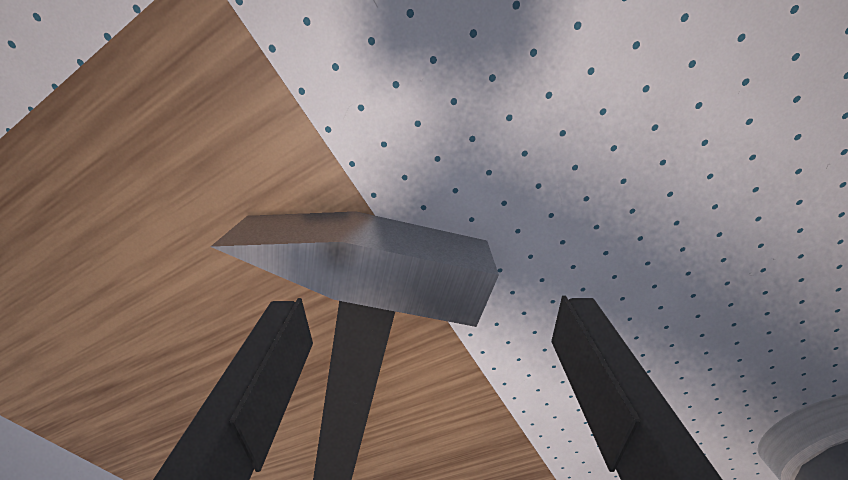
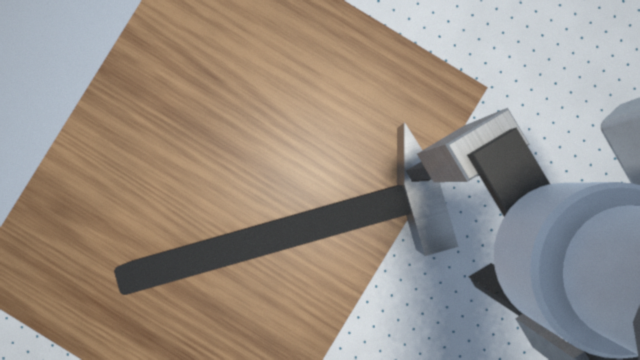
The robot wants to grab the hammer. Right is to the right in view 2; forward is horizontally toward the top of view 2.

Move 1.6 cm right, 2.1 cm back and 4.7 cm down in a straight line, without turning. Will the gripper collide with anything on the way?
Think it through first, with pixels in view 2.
Path of the gripper's tip: (451, 222) to (449, 240)
Height above the table: 5.2 cm to 0.5 cm
After 2.8 cm, a finger hits the hammer at (413, 194).
Answer: Yes
